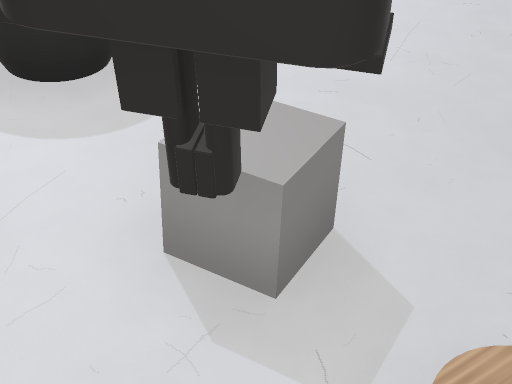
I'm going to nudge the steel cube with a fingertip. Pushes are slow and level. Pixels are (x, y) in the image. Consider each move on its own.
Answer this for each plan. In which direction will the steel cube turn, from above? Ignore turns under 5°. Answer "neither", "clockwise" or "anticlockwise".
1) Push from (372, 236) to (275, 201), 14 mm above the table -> anticlockwise
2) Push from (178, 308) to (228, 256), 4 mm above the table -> neither
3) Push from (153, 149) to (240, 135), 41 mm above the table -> clockwise
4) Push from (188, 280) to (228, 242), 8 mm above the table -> neither
